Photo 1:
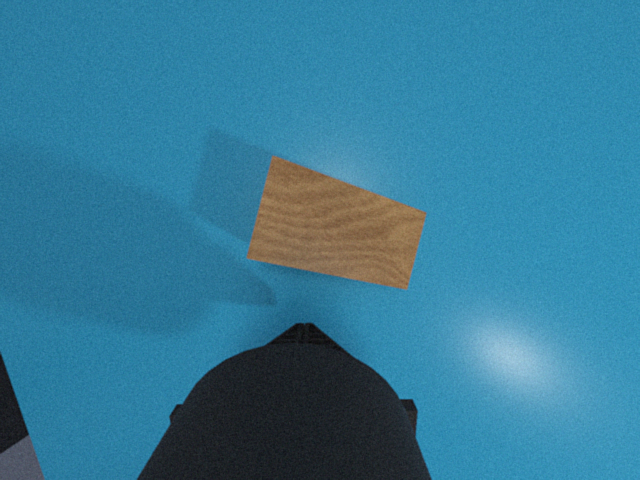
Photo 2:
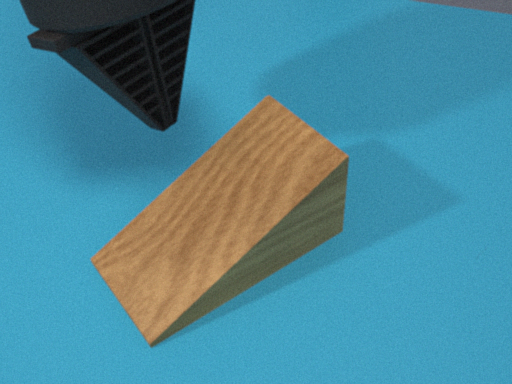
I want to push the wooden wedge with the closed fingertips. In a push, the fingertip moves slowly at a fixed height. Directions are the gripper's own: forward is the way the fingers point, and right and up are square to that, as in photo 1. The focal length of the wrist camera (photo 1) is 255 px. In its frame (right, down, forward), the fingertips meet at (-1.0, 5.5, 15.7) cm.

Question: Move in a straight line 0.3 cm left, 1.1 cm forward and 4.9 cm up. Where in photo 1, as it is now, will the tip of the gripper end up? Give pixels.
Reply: (297, 247)

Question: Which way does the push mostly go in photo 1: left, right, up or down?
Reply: up

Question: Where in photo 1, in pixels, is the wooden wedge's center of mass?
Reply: (325, 226)

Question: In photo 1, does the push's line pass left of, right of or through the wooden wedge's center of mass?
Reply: Left of it

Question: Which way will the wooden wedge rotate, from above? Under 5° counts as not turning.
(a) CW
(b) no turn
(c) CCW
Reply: a
